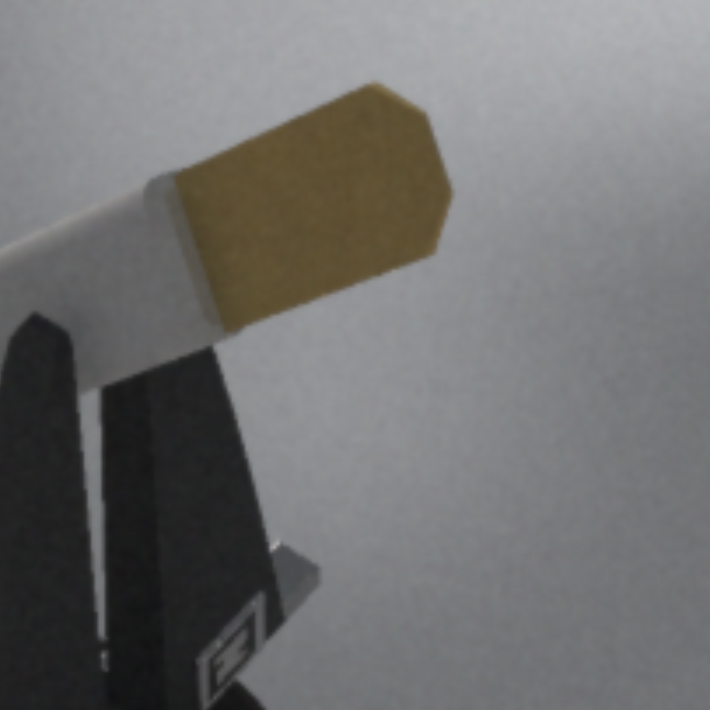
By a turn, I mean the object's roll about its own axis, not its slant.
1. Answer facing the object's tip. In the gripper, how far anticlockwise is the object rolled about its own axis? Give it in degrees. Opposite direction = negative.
-25

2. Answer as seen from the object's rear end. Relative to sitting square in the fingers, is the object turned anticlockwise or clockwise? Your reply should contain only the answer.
anticlockwise

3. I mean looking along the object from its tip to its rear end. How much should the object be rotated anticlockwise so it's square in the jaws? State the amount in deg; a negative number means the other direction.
25
